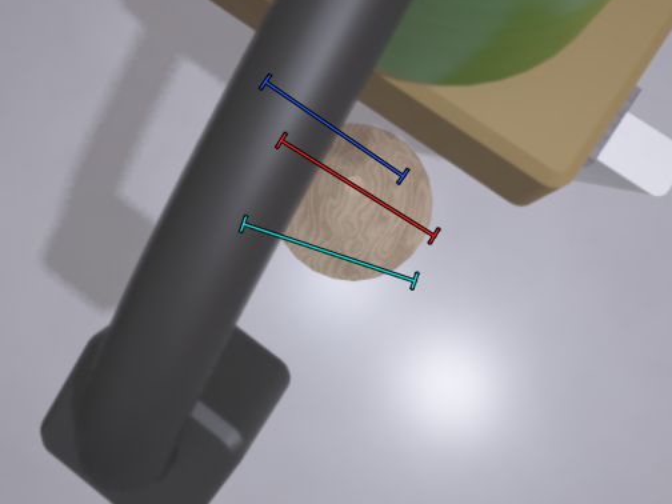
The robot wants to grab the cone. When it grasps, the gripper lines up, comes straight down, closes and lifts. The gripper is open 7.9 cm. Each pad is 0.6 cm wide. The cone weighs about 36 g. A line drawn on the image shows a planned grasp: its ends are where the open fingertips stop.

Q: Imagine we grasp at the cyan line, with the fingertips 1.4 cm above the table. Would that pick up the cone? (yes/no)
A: no
